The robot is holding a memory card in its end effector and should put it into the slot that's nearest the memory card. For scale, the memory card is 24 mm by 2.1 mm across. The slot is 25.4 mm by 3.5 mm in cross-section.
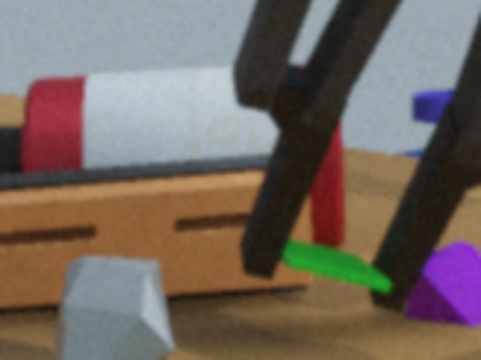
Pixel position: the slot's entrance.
[226, 222]

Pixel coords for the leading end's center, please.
[309, 247]

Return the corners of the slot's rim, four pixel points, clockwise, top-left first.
[175, 219], [278, 211], [278, 225], [176, 233]

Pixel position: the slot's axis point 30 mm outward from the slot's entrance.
[249, 244]

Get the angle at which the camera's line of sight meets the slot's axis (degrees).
15

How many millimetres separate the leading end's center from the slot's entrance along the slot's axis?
Can't tell exactly from nearly end-on: roughly 0 to 39 mm. A look from the side would help.

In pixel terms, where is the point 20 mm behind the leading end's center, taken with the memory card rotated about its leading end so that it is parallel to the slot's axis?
[327, 263]

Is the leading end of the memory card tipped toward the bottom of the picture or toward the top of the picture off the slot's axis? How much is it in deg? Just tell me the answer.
1° up

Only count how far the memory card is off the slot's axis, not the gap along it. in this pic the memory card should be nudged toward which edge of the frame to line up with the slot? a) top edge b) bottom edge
a

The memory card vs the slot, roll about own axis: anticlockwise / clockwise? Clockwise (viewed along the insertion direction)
Clockwise

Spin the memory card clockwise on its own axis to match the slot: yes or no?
No

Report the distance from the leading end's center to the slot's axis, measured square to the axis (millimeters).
16
